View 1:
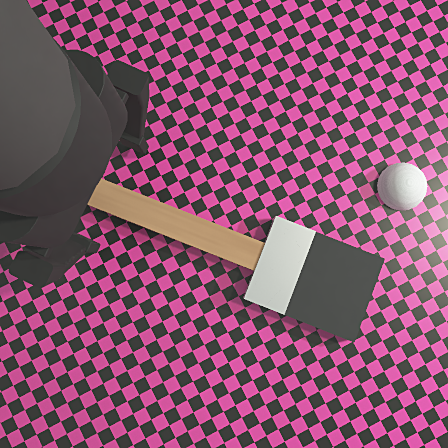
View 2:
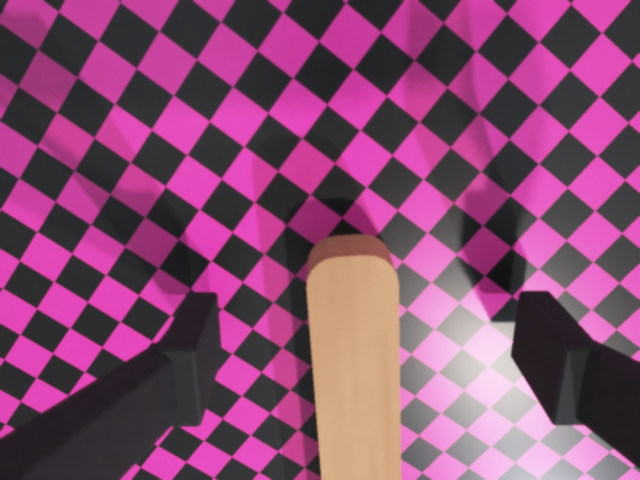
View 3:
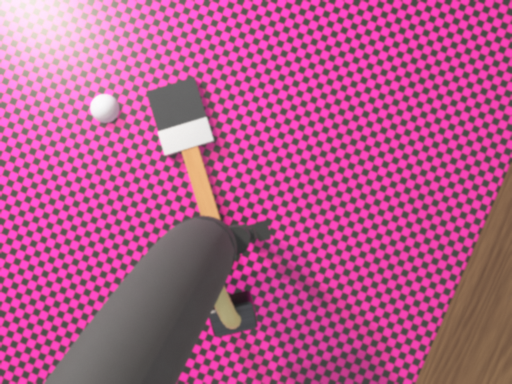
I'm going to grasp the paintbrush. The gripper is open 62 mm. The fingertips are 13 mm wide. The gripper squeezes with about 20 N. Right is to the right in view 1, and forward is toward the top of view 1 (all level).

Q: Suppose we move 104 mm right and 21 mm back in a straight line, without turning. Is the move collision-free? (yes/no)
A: no
